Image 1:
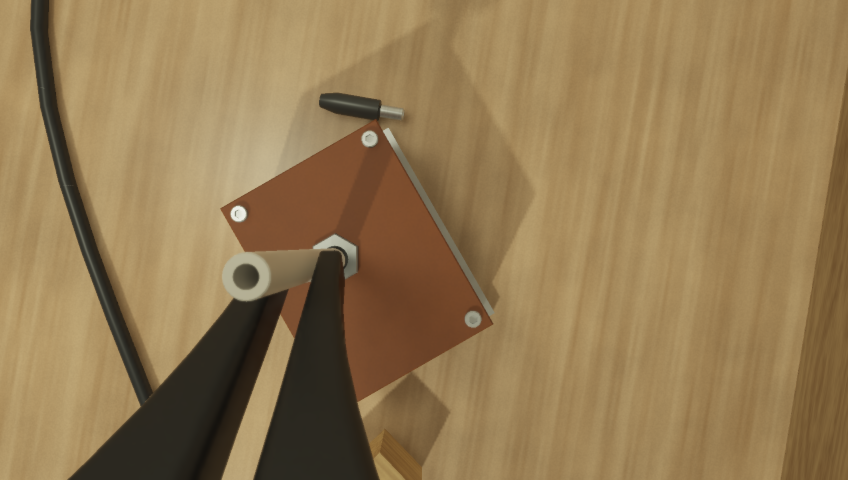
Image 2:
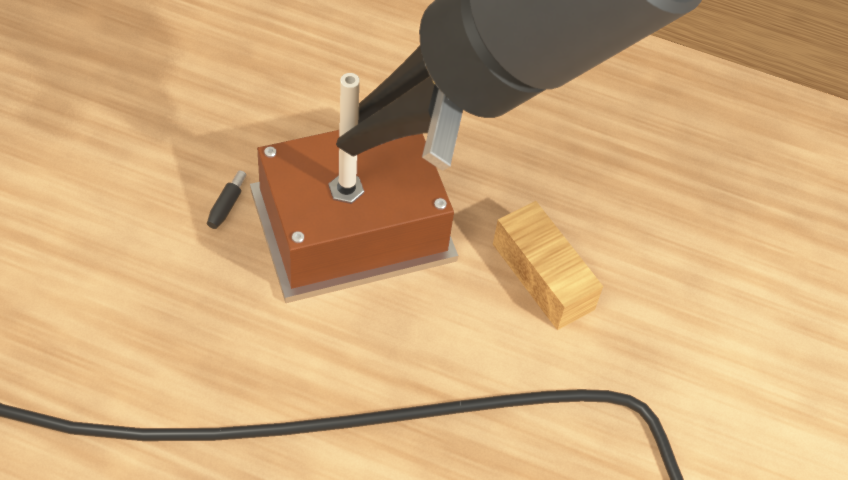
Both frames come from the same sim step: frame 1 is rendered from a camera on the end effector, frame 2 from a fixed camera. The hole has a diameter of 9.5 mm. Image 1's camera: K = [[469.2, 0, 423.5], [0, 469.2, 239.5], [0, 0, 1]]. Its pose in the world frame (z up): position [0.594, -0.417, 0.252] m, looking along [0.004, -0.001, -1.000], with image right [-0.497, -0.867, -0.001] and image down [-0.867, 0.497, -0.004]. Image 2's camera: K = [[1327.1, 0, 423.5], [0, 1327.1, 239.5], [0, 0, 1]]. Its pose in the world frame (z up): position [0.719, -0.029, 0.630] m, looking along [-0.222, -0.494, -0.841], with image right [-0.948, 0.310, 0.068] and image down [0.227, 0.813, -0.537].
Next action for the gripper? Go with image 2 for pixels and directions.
It's lined up and straight, so slide it straight in.
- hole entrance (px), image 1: (334, 259)
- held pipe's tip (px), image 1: (332, 260)
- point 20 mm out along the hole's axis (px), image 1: (322, 261)
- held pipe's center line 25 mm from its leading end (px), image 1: (315, 263)
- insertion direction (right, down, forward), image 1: [0.00, 0.00, 1.00]
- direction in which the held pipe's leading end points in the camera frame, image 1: [0.00, 0.01, 1.00]
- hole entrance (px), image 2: (346, 187)
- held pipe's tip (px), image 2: (347, 180)
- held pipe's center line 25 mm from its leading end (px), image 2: (348, 150)
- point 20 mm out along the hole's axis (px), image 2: (347, 163)
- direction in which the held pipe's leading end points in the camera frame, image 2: [-0.06, 0.54, 0.84]
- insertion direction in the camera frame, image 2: [-0.07, 0.54, 0.84]
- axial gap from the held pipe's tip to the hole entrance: 5.3 mm
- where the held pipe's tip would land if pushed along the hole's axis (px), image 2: (347, 186)
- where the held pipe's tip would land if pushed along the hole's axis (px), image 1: (335, 260)
